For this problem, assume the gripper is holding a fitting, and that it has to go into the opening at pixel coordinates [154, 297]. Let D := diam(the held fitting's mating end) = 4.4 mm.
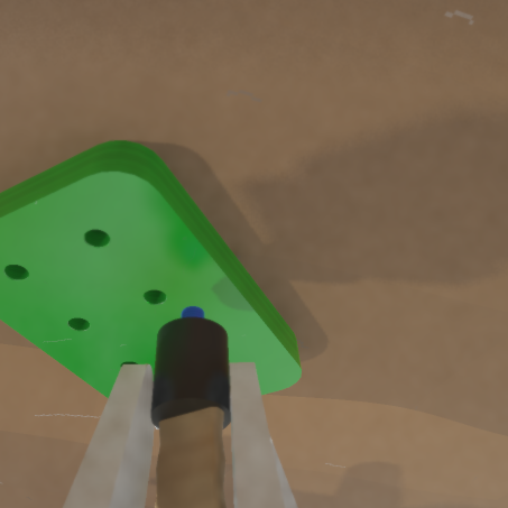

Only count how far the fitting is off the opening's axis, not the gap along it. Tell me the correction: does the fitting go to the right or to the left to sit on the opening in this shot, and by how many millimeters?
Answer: To the left, 8 millimeters
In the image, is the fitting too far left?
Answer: No
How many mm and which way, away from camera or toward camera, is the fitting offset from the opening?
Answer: 4 mm toward the camera.
